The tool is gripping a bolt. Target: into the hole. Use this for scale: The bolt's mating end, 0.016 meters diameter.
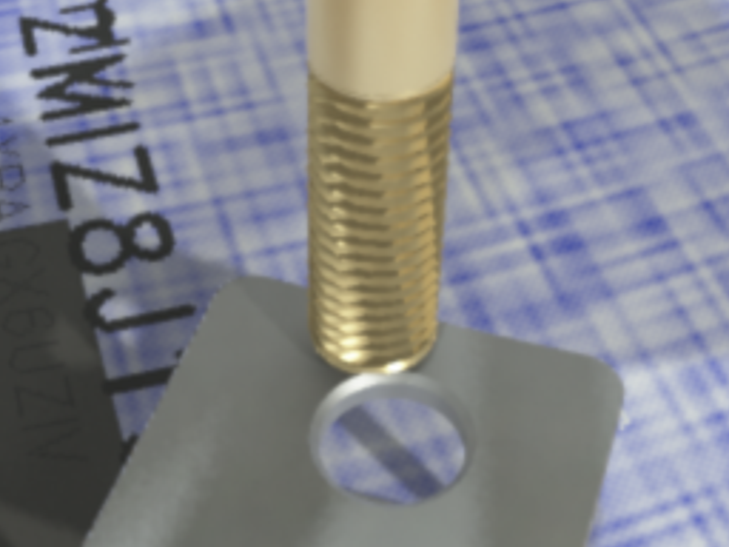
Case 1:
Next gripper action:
Swing the bolt's top 5.8° nearer to the camera, pivoting on its leading end. Move the bolt 3 mm to the right and 14 mm nearer to the camera. Then slide it straight in.
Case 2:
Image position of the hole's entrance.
(393,437)
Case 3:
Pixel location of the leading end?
(372,330)
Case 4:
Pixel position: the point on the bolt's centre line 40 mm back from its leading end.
(380,83)
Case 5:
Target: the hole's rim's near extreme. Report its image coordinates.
(390,500)
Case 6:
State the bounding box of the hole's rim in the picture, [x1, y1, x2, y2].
[318, 378, 467, 500]
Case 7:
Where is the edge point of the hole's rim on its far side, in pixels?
(396,378)
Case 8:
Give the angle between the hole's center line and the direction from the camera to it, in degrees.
31.1°
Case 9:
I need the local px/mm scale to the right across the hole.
8.5
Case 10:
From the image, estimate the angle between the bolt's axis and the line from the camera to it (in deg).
41.2°
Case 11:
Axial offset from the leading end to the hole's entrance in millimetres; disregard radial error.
2 mm
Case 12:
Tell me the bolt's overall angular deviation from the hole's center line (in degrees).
5.8°
